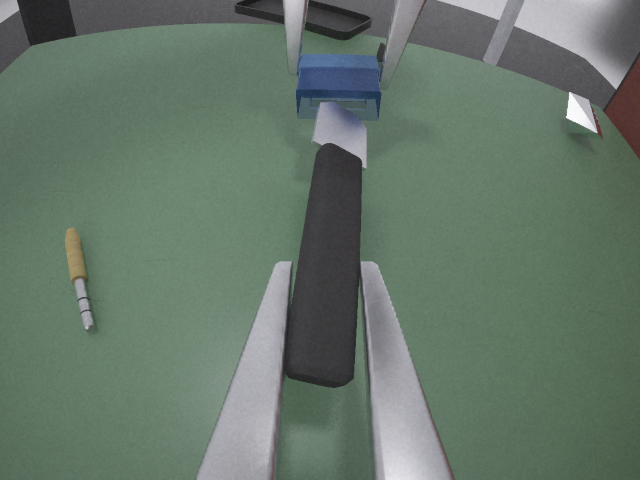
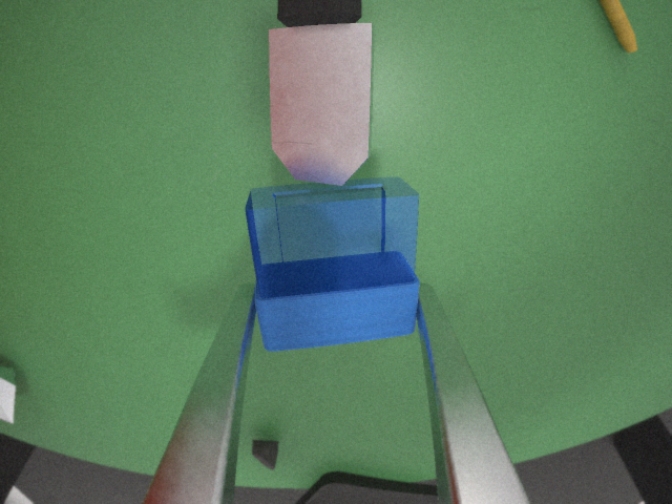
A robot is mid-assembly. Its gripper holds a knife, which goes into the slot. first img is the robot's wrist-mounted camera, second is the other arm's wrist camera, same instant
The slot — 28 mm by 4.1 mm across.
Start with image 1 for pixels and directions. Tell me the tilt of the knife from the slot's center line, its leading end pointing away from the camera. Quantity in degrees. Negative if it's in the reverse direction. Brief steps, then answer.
If it were straight, the knife would be seen about 32° from end-on
It's seen about 31° from end-on
Its rear end leans 32 - 31 = 1° closer to the camera, so its leading end points farther from the camera
Final answer: 1

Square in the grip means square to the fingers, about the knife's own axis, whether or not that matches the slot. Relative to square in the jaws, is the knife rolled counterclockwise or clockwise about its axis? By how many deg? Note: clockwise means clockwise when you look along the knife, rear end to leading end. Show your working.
Across its leading end, its midline runs from [332, 102] to [354, 114]
Square in the fingers, that would run from [330, 107] to [356, 109]
So it's rolled about 31° clockwise
Final answer: 31° clockwise

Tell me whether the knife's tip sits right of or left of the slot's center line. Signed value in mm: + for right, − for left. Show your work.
Leading end at [343, 108], slot at [338, 105]
Gap along the axis ≈ 2.4 mm
Pushed straight in, it lands at [343, 106]
Its miss has a component of 5.3 px right
Scale that way ≈ 1.99 px/mm
Offset = 5.3 / 1.99 = 2.7 mm
Final answer: 2.7

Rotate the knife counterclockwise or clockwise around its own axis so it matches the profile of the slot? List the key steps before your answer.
Across its leading end, its midline runs from [332, 102] to [354, 114]
Matched to the slot, that would run from [330, 107] to [356, 109]
So it's rolled about 31° clockwise
Final answer: Counterclockwise

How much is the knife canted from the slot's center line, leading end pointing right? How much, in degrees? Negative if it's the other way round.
3

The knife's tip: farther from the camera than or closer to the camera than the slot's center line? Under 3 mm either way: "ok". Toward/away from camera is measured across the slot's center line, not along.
ok

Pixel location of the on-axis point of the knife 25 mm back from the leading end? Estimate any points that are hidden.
[341, 137]

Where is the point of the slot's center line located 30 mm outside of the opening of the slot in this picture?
[337, 141]

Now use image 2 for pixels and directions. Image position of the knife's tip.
[318, 182]

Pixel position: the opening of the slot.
[330, 190]

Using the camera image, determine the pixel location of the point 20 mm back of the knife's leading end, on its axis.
[318, 102]

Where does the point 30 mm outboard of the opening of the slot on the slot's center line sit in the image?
[324, 71]

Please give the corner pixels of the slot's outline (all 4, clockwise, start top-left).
[275, 193], [381, 184], [385, 188], [274, 198]

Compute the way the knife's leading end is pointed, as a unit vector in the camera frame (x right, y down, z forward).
[-0.01, 0.88, 0.47]

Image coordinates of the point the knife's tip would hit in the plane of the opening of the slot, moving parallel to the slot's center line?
[319, 190]

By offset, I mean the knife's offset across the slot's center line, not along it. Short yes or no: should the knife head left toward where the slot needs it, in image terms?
No

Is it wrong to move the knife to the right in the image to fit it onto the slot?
No
